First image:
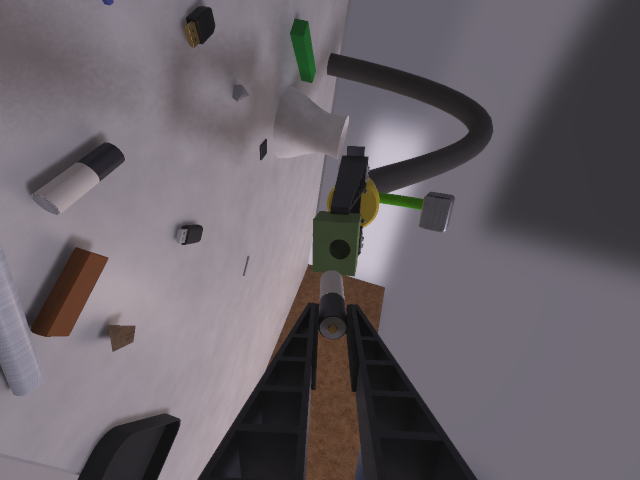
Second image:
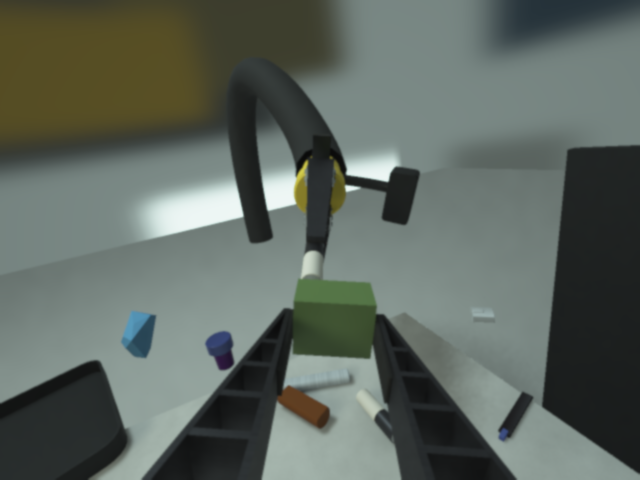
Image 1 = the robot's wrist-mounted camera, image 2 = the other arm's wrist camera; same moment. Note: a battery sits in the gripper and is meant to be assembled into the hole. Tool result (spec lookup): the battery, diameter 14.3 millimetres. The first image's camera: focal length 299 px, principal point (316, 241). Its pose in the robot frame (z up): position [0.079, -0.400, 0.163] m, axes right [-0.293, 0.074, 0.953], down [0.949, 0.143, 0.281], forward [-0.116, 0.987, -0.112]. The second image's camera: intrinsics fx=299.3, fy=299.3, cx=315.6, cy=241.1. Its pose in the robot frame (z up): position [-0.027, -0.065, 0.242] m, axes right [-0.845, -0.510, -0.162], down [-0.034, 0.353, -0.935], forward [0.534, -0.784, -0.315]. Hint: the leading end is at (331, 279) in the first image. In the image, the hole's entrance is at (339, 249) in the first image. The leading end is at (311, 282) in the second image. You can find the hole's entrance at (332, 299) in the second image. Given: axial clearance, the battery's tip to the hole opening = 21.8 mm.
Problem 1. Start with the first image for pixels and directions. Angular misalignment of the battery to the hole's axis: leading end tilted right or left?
left

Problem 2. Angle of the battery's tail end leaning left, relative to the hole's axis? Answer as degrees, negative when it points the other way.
-9

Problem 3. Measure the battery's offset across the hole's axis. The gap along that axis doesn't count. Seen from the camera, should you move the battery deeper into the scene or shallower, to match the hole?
Shallower

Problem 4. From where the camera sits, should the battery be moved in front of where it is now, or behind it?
in front
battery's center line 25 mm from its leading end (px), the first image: (332, 300)
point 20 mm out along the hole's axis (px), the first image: (335, 260)
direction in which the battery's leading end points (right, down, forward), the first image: [0.03, -0.35, 0.94]
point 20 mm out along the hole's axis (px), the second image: (331, 282)
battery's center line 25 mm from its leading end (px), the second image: (313, 261)
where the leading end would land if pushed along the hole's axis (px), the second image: (309, 300)
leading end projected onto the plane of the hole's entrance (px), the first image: (336, 266)
